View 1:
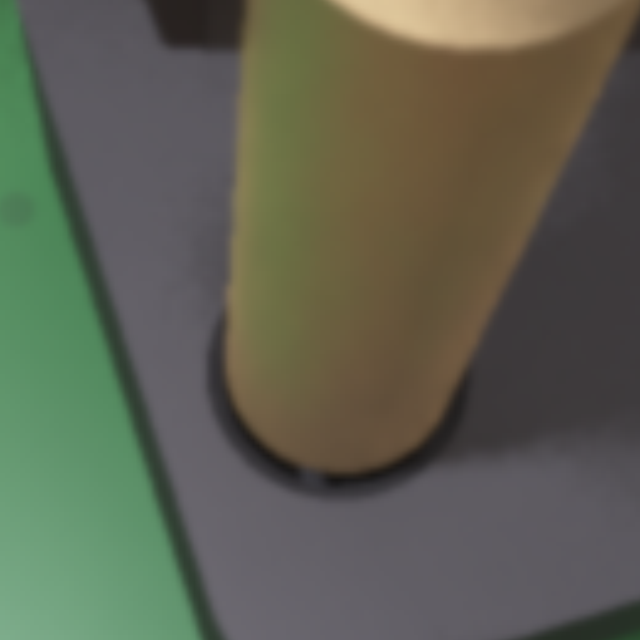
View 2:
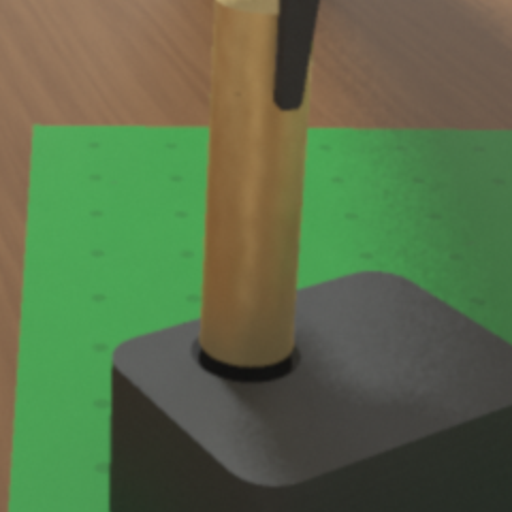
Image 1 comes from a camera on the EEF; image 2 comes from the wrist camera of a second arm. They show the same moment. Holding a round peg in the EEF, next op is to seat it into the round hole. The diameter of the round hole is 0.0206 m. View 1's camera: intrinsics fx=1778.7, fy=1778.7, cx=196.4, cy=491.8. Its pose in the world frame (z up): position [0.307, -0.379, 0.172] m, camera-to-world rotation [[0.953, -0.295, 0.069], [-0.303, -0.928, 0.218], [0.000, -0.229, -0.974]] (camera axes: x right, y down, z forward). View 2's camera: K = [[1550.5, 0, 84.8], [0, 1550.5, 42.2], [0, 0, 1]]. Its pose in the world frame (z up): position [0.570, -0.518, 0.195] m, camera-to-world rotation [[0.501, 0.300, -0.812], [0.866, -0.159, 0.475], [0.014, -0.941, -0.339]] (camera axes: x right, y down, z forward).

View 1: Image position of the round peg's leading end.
(340, 362)
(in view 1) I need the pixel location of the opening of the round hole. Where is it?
(337, 371)
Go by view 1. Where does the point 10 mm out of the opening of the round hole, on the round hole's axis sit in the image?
(346, 336)
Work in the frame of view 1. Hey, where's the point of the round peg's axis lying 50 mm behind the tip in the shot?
(403, 117)
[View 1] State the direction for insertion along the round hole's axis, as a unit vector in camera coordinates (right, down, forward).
[0.00, 0.23, 0.97]
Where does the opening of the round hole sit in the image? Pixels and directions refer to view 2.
(245, 353)
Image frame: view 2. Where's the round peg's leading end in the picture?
(246, 341)
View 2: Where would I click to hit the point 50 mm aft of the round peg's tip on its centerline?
(258, 129)
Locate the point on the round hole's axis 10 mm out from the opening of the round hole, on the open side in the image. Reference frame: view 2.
(247, 312)
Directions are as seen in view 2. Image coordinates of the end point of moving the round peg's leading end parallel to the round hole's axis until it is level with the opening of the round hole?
(245, 353)
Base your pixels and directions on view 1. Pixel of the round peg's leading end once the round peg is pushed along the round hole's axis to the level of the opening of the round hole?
(337, 371)
